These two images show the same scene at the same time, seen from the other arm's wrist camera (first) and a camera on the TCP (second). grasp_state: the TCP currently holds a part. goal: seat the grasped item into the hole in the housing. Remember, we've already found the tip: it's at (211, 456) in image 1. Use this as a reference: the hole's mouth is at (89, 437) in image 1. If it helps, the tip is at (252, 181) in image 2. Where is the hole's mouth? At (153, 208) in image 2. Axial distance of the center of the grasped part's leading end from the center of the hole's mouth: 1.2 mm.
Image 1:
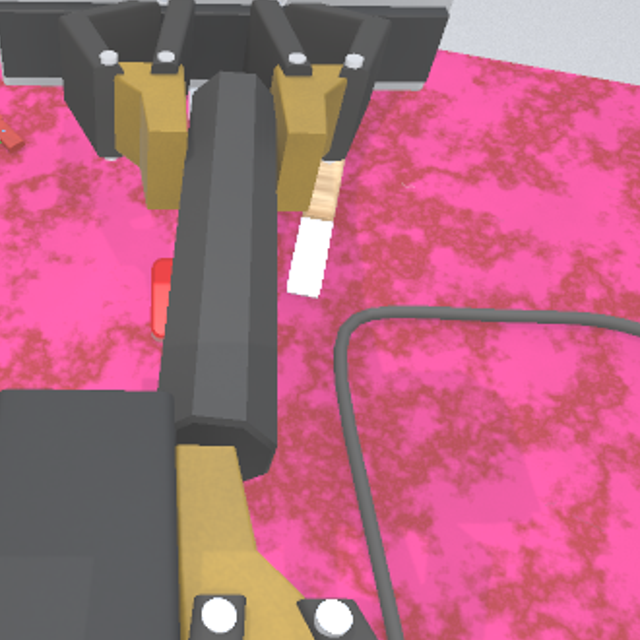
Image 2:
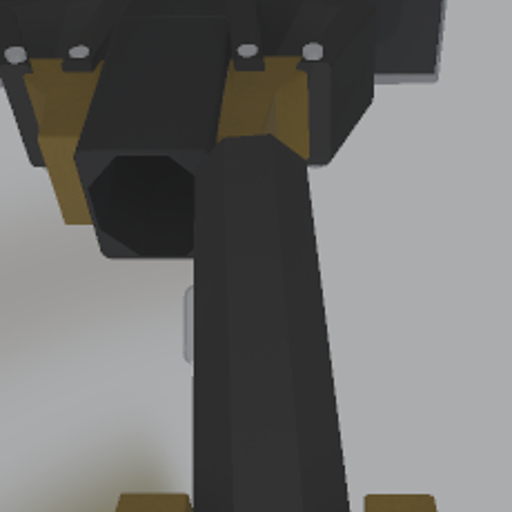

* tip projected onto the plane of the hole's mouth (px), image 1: (211, 462)
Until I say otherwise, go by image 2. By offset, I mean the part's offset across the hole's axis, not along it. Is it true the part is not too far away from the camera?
Yes
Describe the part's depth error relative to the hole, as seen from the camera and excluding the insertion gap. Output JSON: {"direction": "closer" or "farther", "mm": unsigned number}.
{"direction": "closer", "mm": 13.2}
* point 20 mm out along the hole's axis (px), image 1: (94, 351)
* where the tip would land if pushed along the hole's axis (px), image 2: (252, 178)
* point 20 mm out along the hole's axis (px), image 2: (139, 271)
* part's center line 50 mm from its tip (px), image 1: (222, 270)
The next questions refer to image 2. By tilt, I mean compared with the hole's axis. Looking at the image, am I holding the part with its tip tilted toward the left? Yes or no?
Yes
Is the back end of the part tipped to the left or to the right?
right
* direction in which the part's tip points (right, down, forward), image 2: [-0.08, -0.81, 0.59]
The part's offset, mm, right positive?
19.7 mm
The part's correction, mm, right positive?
-19.7 mm
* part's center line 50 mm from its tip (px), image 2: (263, 359)
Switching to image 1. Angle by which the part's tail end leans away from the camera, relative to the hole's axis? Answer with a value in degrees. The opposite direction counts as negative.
0
